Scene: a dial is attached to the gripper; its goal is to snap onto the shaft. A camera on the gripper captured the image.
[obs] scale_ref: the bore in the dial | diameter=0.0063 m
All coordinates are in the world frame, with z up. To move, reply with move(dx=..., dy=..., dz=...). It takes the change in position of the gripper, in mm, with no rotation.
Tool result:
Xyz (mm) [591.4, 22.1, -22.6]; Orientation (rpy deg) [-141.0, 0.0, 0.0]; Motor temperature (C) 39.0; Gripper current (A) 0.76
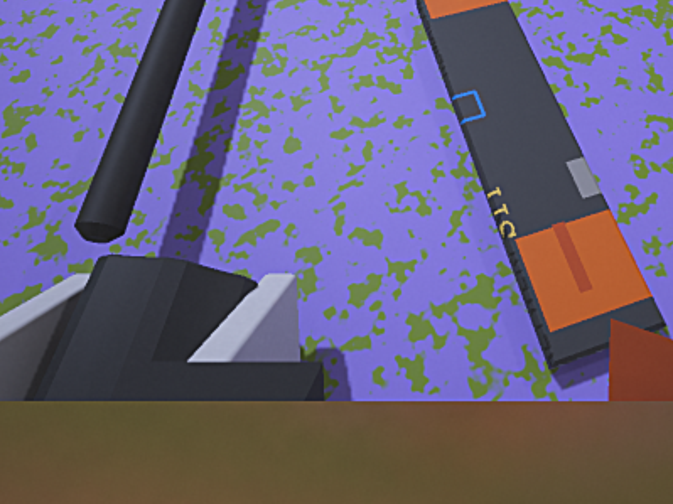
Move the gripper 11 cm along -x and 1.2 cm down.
move(dx=-110.0, dy=0.0, dz=-12.0)
